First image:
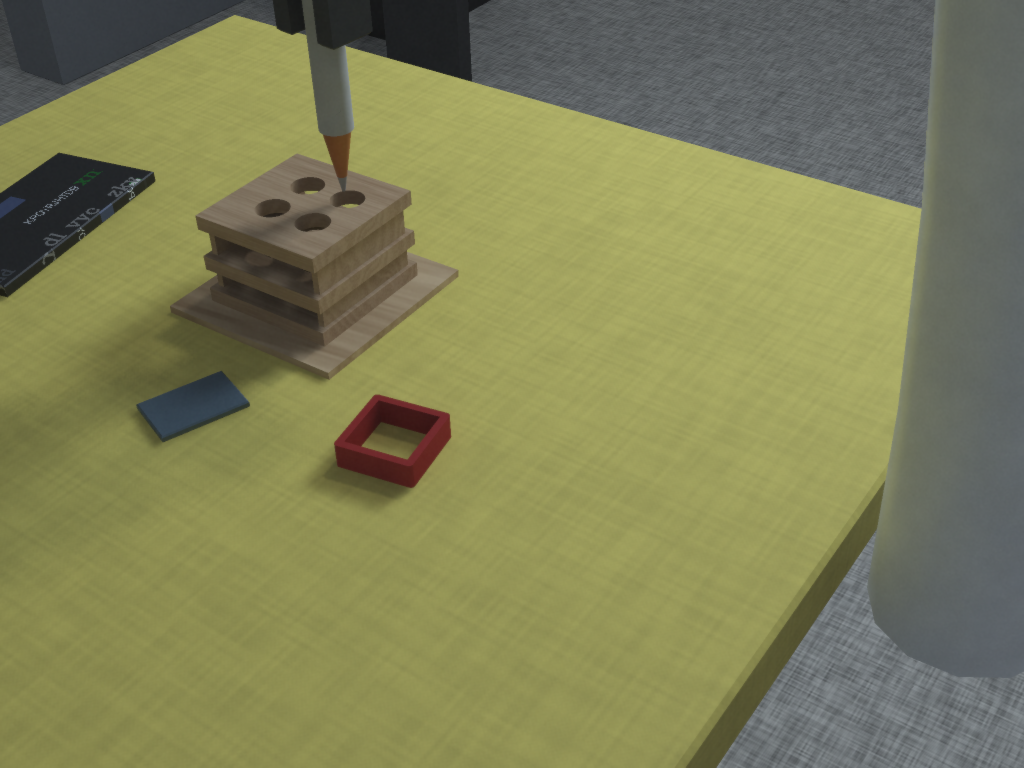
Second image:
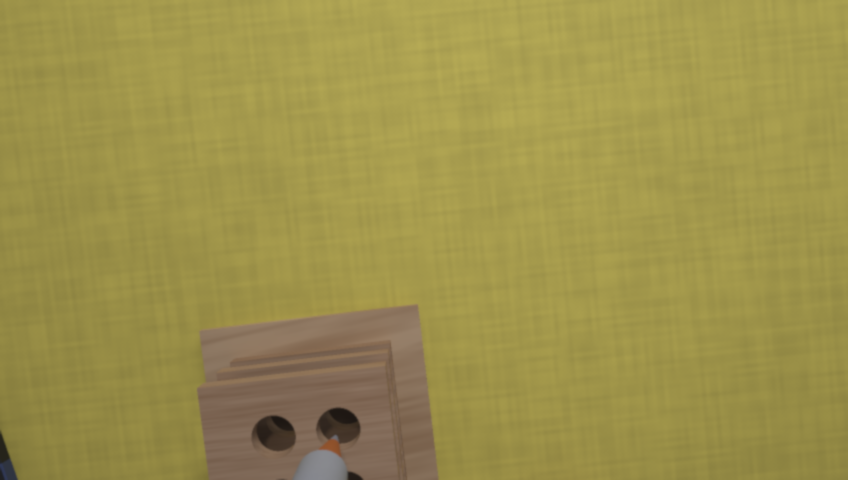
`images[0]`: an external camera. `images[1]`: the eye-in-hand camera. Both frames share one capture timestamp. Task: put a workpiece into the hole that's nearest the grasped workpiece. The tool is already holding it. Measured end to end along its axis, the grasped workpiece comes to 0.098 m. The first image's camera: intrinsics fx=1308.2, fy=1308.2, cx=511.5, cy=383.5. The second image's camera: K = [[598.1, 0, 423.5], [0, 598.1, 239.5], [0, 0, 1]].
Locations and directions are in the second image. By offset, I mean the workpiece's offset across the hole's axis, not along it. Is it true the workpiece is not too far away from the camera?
No
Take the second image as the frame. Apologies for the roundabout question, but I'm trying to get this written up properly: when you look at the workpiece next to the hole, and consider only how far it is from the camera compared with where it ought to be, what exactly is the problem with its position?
It's too far from the camera
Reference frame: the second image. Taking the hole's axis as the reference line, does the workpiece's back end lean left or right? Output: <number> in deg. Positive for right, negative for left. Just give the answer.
0.0
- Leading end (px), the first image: (343, 190)
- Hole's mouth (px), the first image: (347, 199)
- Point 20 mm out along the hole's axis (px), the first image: (342, 155)
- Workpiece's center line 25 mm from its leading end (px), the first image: (337, 135)
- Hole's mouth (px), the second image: (338, 429)
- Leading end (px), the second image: (335, 437)
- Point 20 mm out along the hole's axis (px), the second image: (329, 453)
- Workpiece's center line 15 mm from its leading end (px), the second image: (329, 455)
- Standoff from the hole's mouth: 4.3 mm
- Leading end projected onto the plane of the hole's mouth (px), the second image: (337, 432)
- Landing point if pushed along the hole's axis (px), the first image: (344, 199)
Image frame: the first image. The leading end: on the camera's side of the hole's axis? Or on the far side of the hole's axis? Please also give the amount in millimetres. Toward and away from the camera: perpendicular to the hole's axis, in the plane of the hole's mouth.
Camera's side, 0.4 mm
